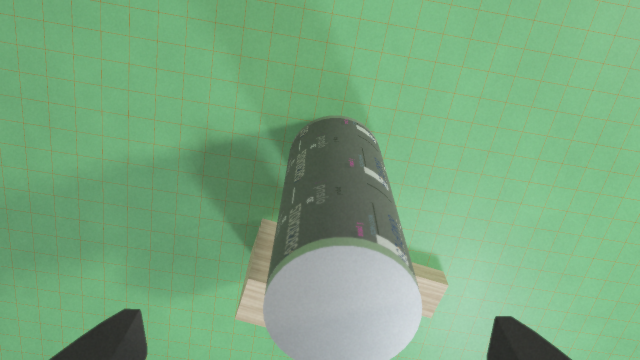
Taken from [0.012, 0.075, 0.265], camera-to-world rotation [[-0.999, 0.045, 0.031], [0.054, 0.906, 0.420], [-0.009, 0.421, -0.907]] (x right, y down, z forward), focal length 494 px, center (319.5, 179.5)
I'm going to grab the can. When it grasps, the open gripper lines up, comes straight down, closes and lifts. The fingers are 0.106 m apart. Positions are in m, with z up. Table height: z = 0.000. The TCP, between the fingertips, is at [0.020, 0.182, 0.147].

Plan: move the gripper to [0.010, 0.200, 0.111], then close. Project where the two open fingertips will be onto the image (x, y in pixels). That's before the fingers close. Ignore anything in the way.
[209, 302] and [483, 307]

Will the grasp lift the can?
Yes

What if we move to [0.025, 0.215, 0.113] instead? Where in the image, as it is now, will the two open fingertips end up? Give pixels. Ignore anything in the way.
[176, 335] and [442, 341]

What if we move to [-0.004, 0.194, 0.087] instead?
[252, 252] and [501, 257]
